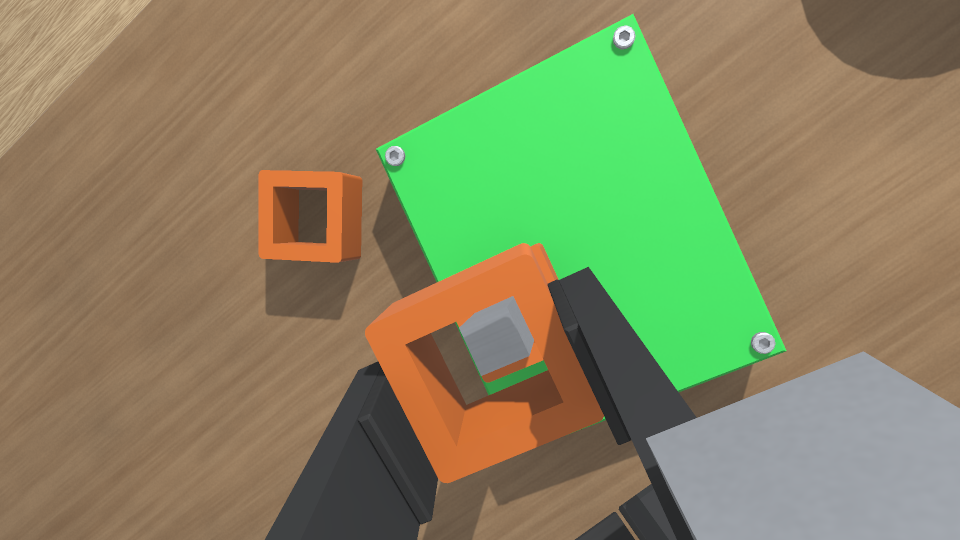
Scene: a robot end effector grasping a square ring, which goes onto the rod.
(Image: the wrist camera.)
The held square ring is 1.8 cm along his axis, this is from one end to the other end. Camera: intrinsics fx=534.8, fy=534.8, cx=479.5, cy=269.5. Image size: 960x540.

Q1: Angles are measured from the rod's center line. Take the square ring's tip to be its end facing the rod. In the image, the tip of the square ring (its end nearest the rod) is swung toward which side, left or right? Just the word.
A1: left

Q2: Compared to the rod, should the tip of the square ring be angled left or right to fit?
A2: Right.

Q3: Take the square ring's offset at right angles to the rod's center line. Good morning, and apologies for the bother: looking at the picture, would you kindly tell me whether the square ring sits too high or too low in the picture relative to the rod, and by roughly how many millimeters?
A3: Too high, by 2 mm

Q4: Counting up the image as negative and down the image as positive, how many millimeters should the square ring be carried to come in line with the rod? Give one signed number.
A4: +2 mm

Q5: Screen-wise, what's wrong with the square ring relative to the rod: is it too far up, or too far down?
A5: It's too far up on the screen.

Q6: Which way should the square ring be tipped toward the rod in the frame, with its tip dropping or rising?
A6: dropping

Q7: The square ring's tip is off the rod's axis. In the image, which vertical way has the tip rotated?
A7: Up

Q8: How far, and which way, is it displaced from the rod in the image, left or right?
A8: 1 mm right

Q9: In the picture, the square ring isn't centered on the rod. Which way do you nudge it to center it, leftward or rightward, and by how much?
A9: Leftward, 1 mm
